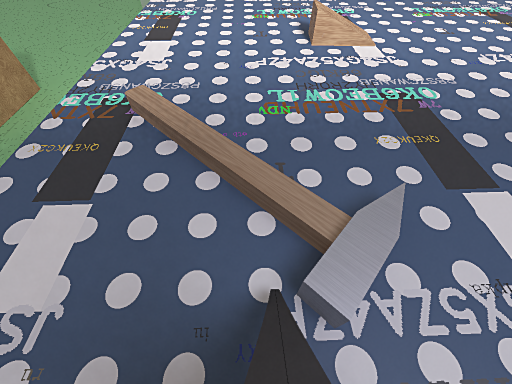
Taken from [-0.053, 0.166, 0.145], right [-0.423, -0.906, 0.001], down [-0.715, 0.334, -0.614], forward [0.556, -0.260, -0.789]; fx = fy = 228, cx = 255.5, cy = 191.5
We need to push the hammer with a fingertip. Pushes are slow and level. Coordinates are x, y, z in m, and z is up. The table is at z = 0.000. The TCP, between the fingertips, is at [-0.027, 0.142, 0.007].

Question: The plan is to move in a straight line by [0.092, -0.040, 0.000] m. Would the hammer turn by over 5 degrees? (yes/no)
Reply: yes

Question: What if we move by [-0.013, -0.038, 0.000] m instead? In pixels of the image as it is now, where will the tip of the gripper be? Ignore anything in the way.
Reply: [342, 285]
